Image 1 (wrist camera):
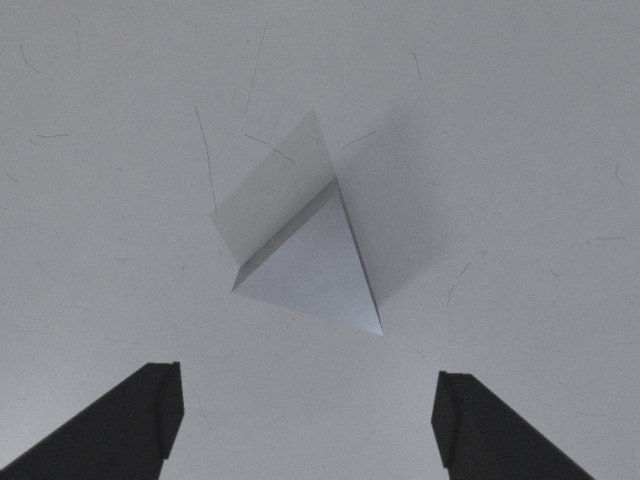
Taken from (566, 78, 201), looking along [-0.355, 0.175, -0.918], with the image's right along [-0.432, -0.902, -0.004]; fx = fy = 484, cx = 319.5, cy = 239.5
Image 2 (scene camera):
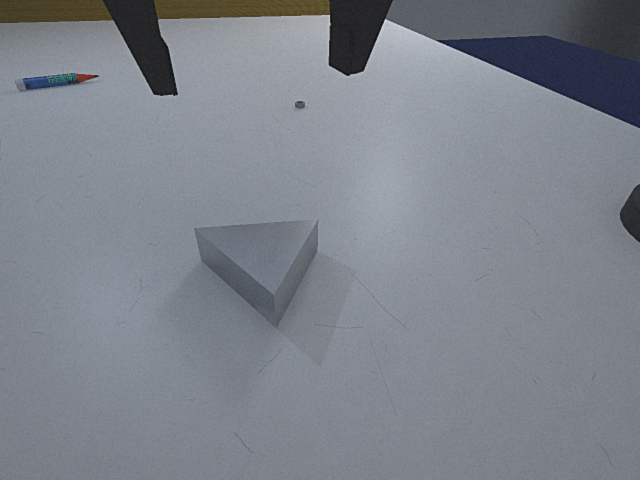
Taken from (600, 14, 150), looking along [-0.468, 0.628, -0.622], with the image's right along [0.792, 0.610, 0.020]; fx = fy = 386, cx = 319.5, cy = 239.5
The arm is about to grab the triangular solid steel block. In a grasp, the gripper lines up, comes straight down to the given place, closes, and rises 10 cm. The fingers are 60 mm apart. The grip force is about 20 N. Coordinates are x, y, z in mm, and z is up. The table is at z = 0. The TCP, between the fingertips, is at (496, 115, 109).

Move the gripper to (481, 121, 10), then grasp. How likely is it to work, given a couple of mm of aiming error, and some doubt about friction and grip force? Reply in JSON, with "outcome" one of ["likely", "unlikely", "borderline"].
{"outcome": "unlikely"}

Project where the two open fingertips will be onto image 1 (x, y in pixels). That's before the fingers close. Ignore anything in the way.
(250, 265) and (386, 270)
